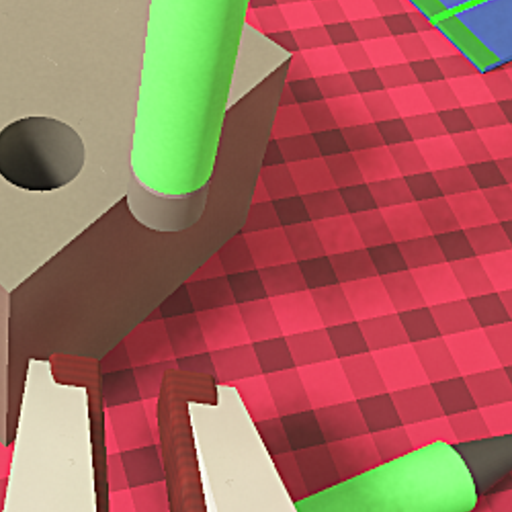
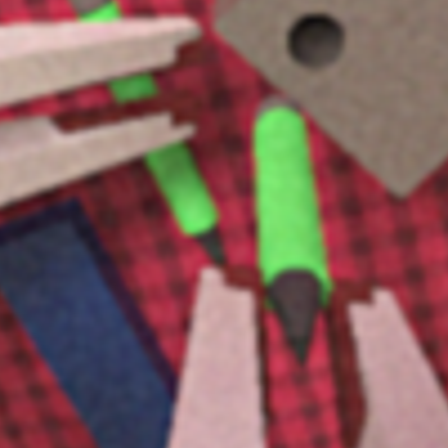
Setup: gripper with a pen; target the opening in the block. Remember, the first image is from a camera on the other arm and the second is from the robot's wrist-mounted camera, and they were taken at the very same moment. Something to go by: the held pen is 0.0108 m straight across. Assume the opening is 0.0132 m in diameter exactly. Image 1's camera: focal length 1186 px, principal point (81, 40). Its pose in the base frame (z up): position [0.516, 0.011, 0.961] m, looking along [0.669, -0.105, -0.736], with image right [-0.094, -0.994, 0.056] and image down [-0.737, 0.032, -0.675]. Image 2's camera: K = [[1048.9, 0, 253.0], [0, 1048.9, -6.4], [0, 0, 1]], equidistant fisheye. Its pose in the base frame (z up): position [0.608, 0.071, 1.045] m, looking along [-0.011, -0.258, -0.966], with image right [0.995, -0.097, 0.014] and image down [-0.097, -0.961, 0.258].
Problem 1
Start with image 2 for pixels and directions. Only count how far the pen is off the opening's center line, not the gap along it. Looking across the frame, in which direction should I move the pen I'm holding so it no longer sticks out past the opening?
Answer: To the right.
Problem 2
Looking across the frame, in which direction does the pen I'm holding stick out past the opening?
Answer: To the left.
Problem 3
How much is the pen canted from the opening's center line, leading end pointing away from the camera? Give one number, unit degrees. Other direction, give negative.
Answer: 1
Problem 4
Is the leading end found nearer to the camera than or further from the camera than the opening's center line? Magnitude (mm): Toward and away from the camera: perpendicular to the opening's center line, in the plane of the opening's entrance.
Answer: further, 16 mm
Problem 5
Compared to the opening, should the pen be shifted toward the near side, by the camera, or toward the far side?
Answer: Toward the near side, 16 mm.
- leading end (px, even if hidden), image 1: (165, 202)
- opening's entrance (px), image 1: (38, 152)
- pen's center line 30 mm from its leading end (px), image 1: (189, 59)
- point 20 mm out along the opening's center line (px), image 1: (43, 59)
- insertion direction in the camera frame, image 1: [-0.06, 0.68, 0.74]
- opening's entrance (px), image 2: (315, 41)
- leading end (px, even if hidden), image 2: (278, 116)
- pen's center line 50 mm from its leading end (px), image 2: (288, 215)
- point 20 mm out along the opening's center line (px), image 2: (323, 71)
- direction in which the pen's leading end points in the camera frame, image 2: [-0.01, -0.25, 0.97]
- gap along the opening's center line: 0 mm
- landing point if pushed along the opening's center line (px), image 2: (278, 116)
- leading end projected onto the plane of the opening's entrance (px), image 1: (165, 203)
